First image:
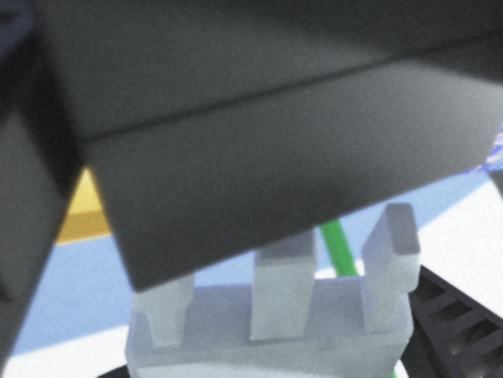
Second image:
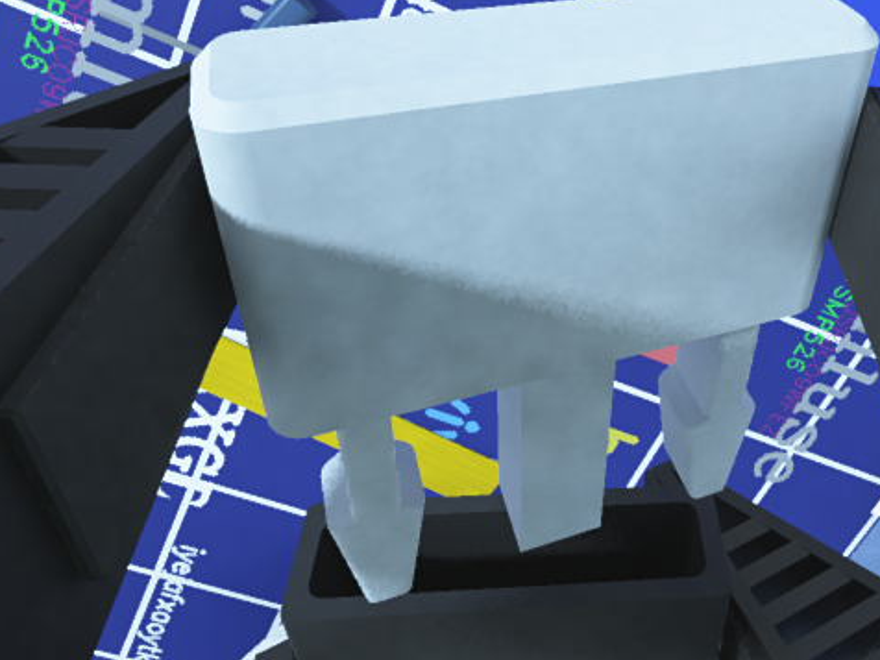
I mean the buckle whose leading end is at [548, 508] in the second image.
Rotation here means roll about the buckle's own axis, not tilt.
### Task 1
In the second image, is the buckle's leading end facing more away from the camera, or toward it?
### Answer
away
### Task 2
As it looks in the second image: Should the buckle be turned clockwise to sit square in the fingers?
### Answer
yes
